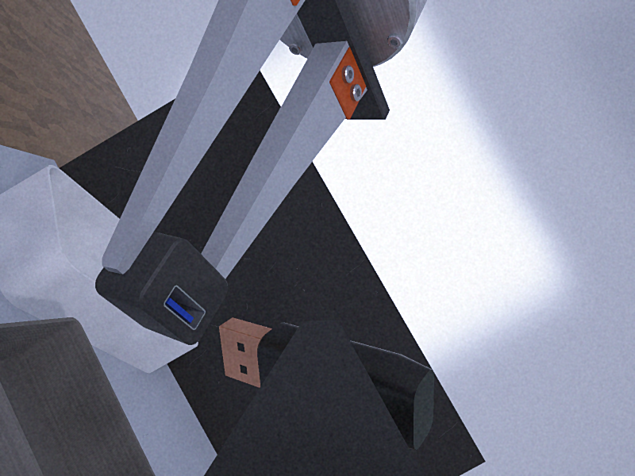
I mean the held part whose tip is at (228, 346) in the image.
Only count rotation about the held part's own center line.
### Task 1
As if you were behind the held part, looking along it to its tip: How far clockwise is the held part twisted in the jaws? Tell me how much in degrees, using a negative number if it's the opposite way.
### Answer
0
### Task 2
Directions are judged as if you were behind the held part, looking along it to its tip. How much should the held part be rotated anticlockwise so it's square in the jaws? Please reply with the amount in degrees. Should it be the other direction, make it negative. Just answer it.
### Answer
0
